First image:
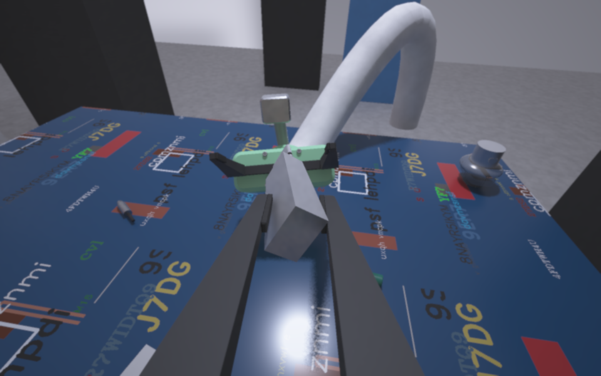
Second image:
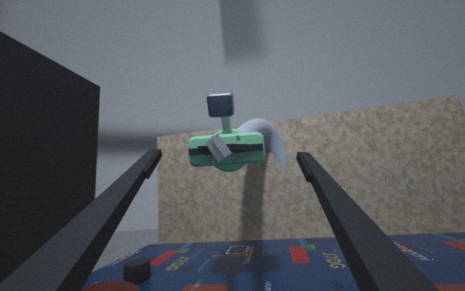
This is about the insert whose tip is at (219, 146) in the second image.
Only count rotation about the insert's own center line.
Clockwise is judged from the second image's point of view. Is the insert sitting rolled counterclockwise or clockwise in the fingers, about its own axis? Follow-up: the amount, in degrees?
32° counterclockwise
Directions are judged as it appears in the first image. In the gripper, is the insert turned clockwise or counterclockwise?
Clockwise
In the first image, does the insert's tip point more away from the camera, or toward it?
Away
